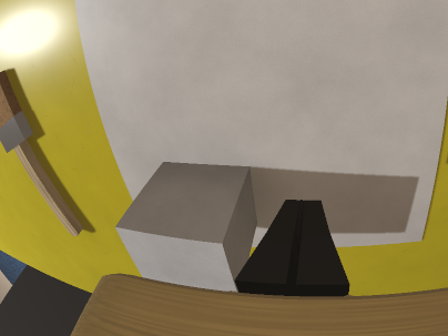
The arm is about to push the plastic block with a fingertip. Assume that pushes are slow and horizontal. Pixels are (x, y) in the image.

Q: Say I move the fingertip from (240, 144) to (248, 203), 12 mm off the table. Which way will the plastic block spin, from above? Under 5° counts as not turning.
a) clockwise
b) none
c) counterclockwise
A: a
